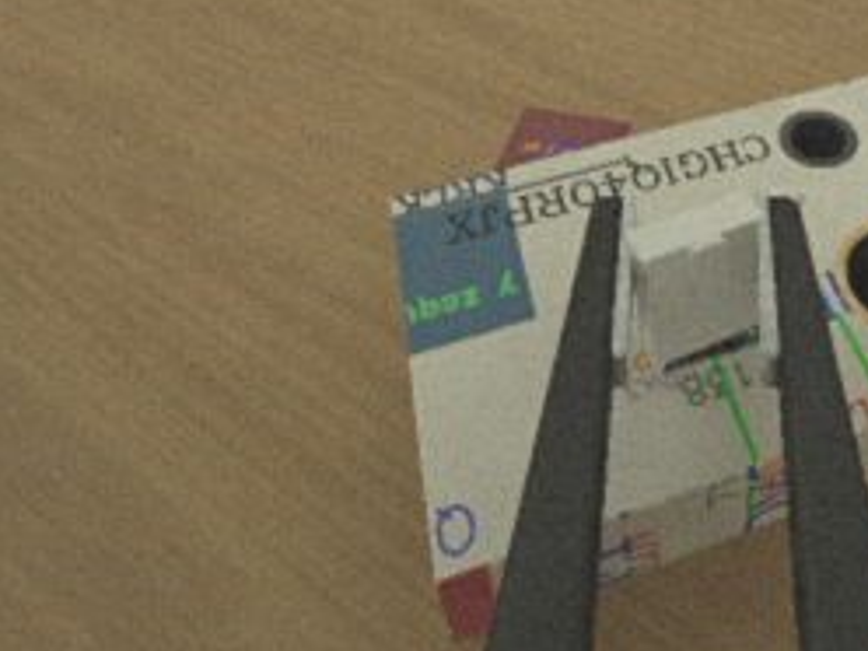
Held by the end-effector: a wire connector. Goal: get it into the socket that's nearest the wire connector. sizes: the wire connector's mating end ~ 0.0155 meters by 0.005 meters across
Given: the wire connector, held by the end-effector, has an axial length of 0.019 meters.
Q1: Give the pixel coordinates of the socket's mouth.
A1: (718, 335)
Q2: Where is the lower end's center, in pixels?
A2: (699, 333)
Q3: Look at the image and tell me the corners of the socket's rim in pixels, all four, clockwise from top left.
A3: (657, 336), (765, 302), (780, 334), (669, 371)
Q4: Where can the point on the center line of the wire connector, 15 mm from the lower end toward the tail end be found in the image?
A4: (696, 249)
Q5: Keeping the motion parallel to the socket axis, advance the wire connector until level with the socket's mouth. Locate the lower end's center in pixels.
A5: (699, 340)
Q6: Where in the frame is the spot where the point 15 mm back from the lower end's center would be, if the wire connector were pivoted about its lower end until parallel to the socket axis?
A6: (700, 261)
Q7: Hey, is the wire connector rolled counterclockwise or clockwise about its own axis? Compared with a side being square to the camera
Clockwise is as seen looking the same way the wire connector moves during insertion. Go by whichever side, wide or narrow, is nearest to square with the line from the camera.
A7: Counterclockwise
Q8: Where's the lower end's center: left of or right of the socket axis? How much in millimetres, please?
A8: Left, 2.6 mm
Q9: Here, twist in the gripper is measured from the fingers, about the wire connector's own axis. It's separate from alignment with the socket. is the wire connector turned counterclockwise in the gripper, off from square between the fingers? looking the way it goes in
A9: yes
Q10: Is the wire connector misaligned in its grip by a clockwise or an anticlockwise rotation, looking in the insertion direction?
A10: Anticlockwise
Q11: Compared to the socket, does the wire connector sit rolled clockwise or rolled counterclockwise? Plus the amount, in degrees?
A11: Counterclockwise, 6°
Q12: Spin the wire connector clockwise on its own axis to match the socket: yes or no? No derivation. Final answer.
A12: Yes
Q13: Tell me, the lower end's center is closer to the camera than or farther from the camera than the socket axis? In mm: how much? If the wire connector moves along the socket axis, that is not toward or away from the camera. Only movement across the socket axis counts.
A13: Closer, 0.7 mm
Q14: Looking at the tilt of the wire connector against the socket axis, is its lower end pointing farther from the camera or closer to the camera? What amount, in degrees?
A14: Closer, 7°
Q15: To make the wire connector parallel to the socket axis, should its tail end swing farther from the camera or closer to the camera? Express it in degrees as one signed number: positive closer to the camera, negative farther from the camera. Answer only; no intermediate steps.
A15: 7
